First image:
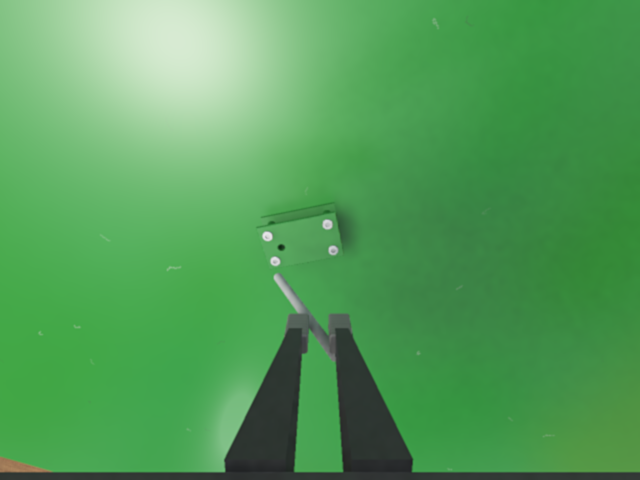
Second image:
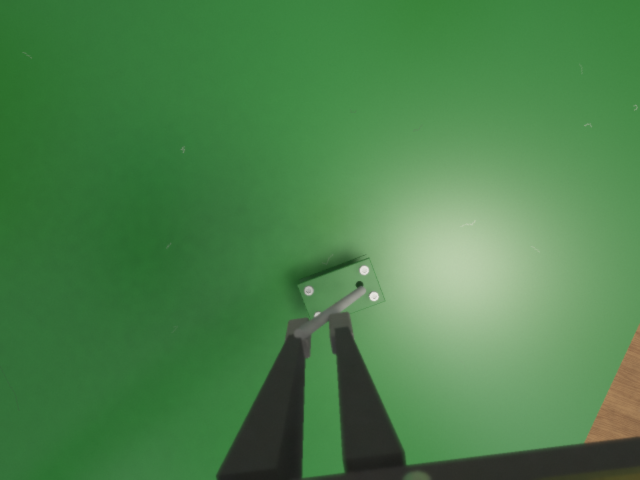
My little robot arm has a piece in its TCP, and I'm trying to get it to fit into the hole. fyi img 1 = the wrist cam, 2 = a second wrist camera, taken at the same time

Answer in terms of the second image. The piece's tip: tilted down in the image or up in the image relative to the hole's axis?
up

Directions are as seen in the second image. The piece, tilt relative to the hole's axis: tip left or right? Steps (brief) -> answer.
Tip at [361, 290]
50 mm back along its center line: [312, 325]
If it were straight, that would be at [376, 321]
The difference has a component of 62.5 px left
At about 2.81 px/mm, that's 62.5 / 2.81 = 22.2 mm
Its rear end leans asin(22.2 / 50) = 26° that way, so its tip points right
Answer: right

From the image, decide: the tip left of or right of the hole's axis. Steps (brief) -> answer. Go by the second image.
Tip at [361, 290], hole at [359, 284]
Gap along the axis ≈ 27.1 mm
Pushed straight in, it lands at [357, 280]
Its miss has a component of 2.3 px left
Scale that way ≈ 1.72 px/mm
Offset = 2.3 / 1.72 = 1.3 mm
Answer: left

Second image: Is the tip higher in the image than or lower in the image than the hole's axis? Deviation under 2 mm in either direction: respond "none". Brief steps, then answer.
Tip at [361, 290], hole at [359, 284]
Gap along the axis ≈ 27.1 mm
Pushed straight in, it lands at [357, 280]
Its miss has a component of 4.6 px up in the image
Scale that way ≈ 1.7 px/mm
Offset = 4.6 / 1.7 = 2.7 mm
Answer: higher
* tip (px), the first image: [277, 276]
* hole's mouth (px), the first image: [281, 247]
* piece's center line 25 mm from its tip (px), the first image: [297, 303]
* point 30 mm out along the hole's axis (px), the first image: [275, 274]
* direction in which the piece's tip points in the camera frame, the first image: [-0.45, -0.38, 0.81]
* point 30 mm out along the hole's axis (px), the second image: [365, 297]
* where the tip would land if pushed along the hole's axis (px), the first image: [283, 252]
